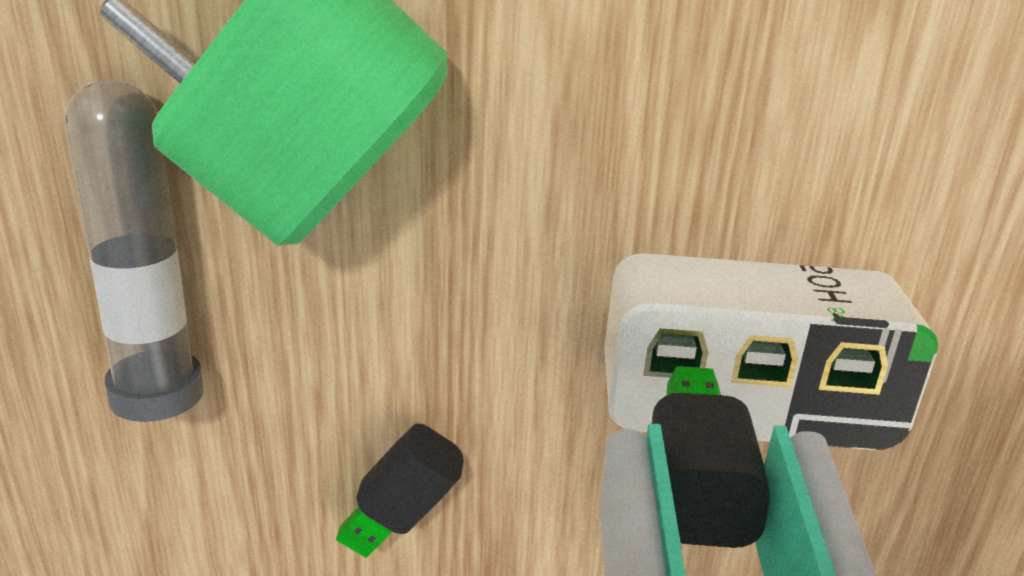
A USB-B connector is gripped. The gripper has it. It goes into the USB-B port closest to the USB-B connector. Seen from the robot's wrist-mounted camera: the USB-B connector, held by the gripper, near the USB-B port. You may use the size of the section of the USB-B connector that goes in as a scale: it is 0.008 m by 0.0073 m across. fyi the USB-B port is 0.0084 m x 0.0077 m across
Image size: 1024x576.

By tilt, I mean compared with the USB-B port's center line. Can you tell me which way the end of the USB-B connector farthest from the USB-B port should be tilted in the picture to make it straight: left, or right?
Right
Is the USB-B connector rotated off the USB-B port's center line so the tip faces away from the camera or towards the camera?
away
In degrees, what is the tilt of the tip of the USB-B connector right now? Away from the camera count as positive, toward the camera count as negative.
+5°
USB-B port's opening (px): (677, 354)
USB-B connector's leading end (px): (692, 387)
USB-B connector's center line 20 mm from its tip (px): (704, 459)
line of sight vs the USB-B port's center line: 33°
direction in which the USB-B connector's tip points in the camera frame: [0.11, -0.39, 0.92]
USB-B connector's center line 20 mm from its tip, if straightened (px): (711, 469)
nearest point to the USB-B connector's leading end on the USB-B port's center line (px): (684, 388)
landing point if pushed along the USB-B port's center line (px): (684, 352)
